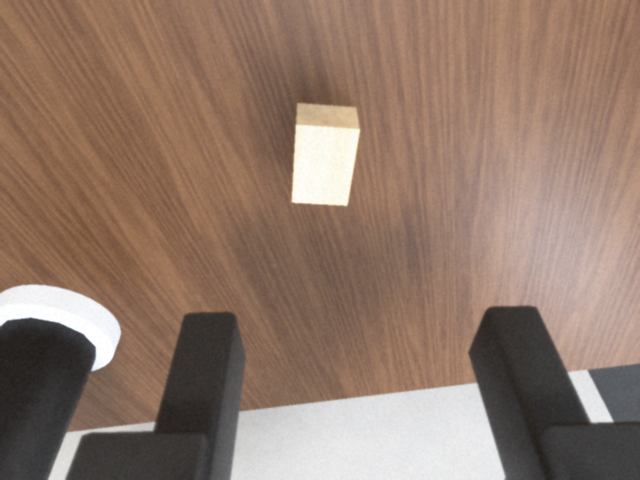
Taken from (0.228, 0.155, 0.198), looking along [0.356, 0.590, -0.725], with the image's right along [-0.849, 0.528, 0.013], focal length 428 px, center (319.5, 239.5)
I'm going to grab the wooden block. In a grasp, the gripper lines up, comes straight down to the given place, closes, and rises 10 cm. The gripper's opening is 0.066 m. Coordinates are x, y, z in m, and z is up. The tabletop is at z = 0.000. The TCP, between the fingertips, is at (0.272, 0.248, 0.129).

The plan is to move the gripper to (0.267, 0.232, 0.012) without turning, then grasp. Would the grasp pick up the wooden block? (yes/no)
no

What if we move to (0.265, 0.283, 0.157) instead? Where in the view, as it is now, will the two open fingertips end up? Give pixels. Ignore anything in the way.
(328, 474) and (567, 469)

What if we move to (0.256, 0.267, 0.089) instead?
(321, 253) and (502, 249)

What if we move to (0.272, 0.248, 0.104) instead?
(250, 270) and (454, 266)
